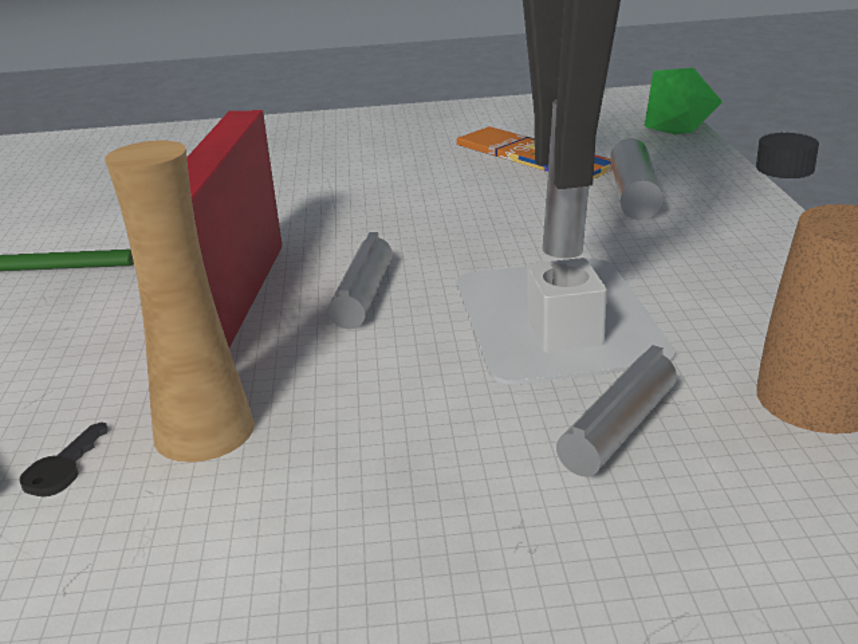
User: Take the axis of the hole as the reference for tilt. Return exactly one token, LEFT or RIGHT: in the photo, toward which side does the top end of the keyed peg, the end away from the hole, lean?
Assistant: RIGHT
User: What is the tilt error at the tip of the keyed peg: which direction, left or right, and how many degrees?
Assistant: Left, 3°
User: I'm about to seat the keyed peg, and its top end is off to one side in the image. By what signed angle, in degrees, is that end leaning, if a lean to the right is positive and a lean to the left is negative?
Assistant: 3°
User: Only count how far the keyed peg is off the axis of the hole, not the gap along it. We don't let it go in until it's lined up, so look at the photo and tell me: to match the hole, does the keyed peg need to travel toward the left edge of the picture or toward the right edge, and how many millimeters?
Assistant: Toward the right edge, 1.7 mm
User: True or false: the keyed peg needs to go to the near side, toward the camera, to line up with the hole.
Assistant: True
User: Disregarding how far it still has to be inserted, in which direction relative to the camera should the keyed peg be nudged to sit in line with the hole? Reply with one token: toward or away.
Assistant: toward
